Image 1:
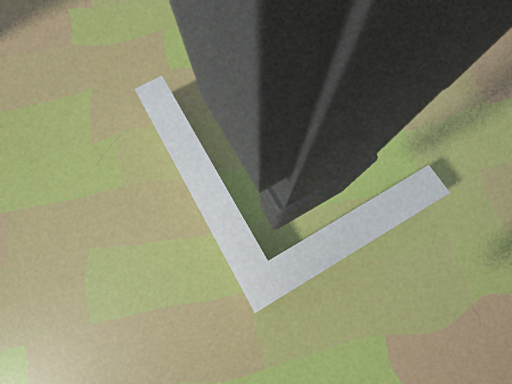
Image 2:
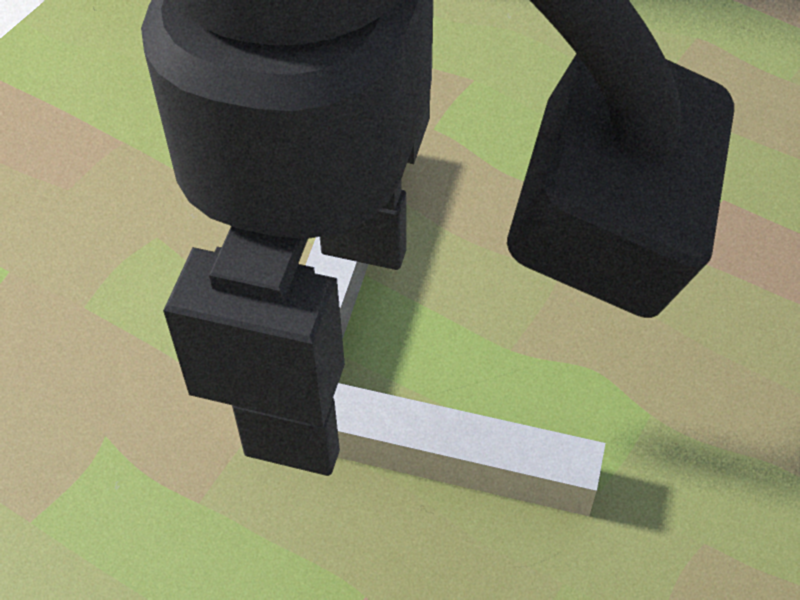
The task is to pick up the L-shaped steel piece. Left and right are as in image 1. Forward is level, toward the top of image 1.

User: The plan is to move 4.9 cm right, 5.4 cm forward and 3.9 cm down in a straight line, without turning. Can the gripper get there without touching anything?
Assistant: Yes.
